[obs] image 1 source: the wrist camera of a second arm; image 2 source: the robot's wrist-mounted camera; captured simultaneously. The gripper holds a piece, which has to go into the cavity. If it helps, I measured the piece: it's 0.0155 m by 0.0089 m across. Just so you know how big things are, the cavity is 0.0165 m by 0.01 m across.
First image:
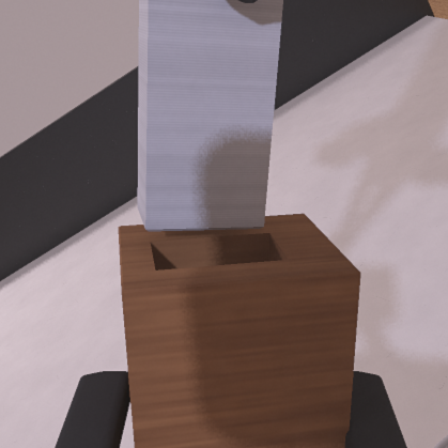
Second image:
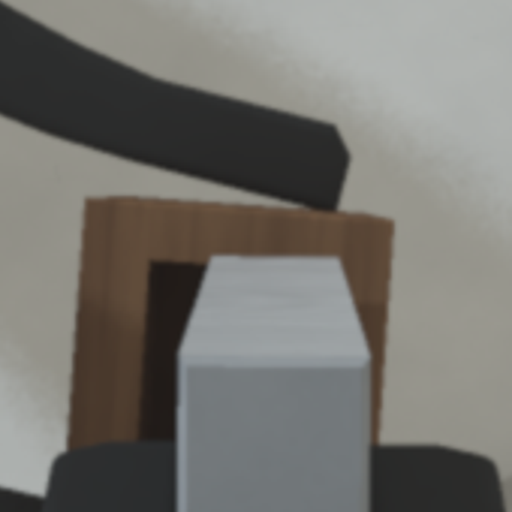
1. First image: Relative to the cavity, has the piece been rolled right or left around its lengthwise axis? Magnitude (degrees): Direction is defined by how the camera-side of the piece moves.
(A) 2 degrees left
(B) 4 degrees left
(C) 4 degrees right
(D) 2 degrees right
C

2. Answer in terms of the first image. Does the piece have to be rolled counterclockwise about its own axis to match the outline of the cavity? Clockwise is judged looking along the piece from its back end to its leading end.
no

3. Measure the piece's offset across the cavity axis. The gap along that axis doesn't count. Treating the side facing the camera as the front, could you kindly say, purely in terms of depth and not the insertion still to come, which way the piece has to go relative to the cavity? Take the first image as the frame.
Toward the front

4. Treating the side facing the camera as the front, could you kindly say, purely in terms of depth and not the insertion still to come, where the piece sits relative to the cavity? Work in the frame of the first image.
Behind it

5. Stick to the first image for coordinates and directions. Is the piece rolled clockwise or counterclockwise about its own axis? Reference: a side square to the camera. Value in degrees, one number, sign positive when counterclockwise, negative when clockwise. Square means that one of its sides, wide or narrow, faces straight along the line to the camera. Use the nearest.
12

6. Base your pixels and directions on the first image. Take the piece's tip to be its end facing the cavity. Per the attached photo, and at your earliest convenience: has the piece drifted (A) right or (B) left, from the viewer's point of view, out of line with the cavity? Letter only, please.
B

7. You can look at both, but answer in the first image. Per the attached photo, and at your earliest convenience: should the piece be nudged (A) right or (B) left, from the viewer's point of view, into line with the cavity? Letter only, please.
A

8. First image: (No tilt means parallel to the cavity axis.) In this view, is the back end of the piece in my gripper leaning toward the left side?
No
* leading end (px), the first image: (199, 220)
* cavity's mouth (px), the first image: (216, 250)
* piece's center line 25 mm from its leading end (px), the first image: (208, 21)
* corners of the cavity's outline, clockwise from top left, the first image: (150, 241), (269, 232), (288, 259), (155, 270)
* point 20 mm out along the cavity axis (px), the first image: (213, 91)
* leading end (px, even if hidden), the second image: (274, 364)
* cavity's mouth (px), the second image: (209, 377)
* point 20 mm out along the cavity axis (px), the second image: (199, 413)
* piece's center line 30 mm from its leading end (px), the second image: (273, 460)
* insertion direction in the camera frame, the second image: [0.02, 0.02, 1.00]
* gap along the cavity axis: 3 mm
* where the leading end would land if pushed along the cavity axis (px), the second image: (274, 360)
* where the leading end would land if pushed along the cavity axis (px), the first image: (199, 239)
